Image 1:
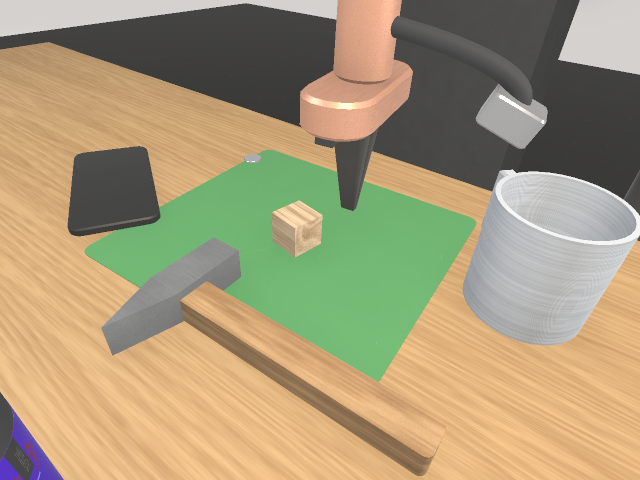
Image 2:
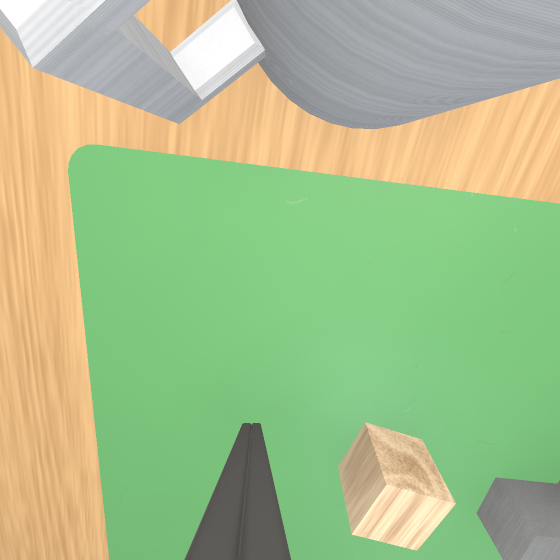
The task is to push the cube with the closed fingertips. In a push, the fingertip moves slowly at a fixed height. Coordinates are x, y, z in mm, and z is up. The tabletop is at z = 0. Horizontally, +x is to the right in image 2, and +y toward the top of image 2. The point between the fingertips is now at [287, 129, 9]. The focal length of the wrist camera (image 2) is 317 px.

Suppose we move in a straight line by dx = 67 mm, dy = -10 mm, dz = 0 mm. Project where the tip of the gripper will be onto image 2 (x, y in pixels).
[403, 448]

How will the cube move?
It slides, and turns clockwise by about 50° (seen from above).

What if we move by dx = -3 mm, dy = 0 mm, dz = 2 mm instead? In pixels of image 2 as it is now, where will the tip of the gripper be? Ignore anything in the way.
[245, 436]
